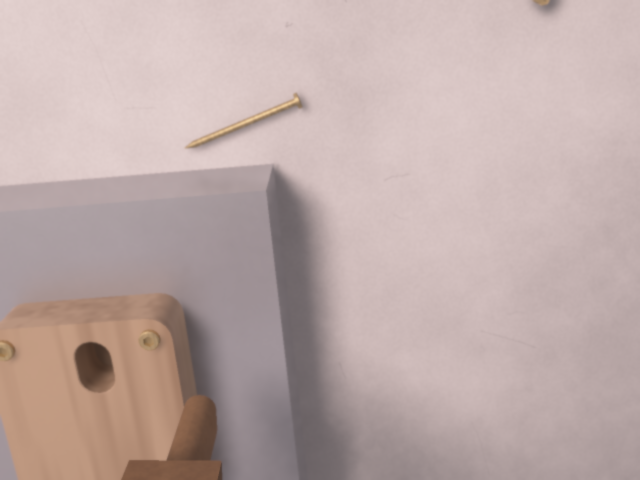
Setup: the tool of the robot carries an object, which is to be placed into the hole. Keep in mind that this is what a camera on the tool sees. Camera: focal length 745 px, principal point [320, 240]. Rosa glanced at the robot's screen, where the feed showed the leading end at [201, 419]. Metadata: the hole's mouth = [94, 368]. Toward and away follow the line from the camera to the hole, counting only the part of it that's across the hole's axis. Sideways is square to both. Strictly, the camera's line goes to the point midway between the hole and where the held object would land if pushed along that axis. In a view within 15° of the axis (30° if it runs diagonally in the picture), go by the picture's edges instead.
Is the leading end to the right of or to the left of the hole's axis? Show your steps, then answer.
Leading end at [201, 419], hole at [94, 368]
Gap along the axis ≈ 16.9 mm
Pushed straight in, it lands at [211, 381]
Its miss has a component of 112.4 px to the right
Scale that way ≈ 3.99 px/mm
Offset = 112.4 / 3.99 = 28.2 mm
So: right
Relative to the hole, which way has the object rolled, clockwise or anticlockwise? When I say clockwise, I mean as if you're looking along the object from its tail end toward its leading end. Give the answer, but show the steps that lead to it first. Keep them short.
Across its leading end, its midline runs from [185, 418] to [216, 419]
Matched to the hole, that would run from [185, 420] to [216, 417]
So it's rolled about 5° clockwise
So: clockwise
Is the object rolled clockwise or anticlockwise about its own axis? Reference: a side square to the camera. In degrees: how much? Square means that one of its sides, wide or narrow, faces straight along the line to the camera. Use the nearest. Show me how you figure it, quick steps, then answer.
Across its leading end, its midline runs from [185, 418] to [216, 419]
Square to the camera, that would run from [185, 414] to [216, 423]
So it's rolled about 17° anticlockwise
So: anticlockwise, 17°
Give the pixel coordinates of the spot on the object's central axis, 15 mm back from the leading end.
[189, 458]
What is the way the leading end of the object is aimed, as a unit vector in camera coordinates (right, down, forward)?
[0.01, -0.34, 0.94]
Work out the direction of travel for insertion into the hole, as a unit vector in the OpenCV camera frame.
[0.01, -0.34, 0.94]
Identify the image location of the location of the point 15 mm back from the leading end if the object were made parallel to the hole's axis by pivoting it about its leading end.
[189, 458]
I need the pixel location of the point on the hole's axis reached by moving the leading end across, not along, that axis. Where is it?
[73, 405]
